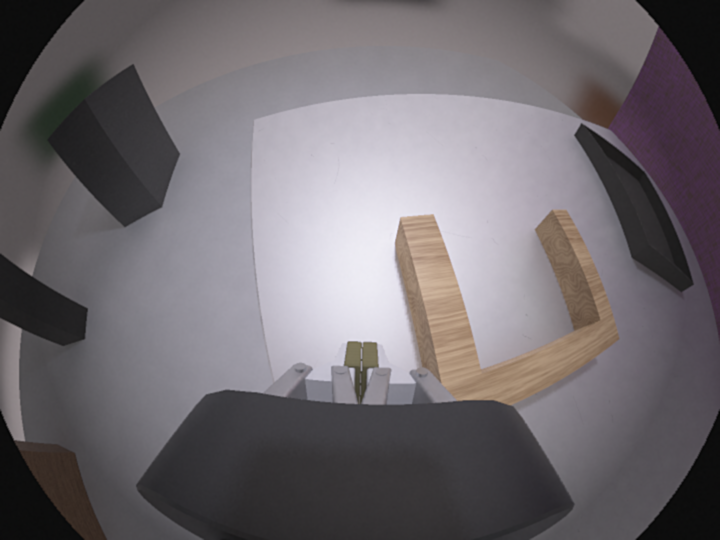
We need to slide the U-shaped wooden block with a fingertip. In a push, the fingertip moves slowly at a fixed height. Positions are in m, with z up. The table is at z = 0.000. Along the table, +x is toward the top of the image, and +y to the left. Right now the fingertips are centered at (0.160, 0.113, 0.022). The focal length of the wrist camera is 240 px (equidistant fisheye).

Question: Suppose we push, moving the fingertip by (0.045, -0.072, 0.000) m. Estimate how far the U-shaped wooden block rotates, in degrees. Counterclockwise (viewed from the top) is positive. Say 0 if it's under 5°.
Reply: -8

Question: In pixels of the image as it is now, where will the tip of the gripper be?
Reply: (483, 276)

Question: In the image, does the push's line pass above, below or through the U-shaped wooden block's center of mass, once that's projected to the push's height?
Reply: Above it

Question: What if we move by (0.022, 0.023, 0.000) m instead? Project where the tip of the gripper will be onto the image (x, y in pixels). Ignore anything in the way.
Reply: (315, 318)

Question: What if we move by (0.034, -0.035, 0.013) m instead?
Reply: (432, 287)

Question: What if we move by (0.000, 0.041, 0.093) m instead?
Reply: (117, 295)
